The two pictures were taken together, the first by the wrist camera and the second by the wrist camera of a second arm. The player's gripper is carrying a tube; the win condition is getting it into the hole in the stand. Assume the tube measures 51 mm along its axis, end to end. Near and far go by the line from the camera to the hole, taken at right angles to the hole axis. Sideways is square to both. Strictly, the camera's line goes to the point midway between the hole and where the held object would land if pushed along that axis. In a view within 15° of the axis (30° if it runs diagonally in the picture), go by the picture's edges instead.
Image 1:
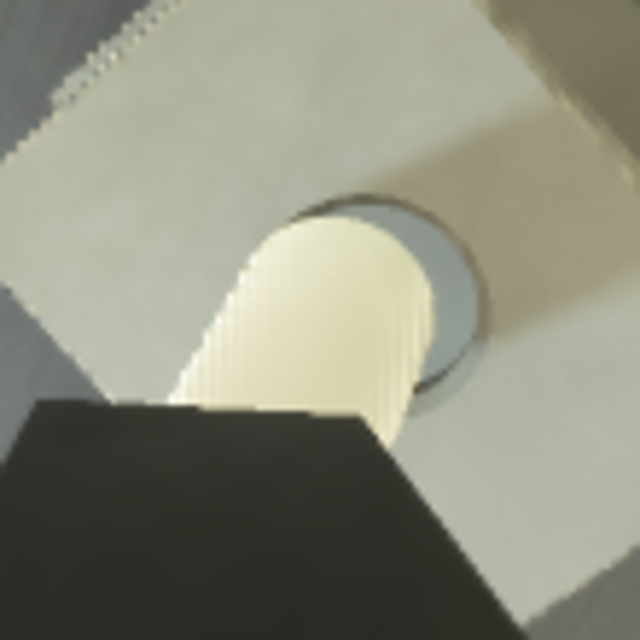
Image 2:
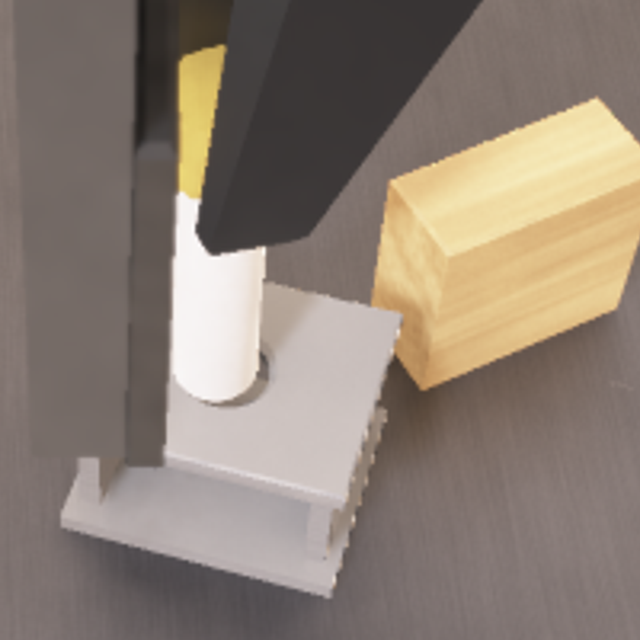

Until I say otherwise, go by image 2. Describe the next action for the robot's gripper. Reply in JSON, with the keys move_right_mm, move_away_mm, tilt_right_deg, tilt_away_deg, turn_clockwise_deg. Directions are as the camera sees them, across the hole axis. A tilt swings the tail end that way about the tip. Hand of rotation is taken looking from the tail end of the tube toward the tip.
{"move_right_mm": 1.6, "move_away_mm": 0.8, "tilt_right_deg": 0, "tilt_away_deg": 0, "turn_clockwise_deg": 0}
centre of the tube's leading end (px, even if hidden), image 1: (338, 306)
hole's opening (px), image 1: (370, 311)
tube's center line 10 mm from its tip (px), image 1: (303, 378)
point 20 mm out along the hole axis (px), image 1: (300, 466)
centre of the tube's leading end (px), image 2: (215, 371)
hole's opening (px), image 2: (227, 367)
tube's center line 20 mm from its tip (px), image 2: (218, 274)
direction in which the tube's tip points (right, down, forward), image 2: [0.05, 0.51, 0.86]
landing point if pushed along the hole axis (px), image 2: (215, 371)
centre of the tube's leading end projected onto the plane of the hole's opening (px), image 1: (338, 305)
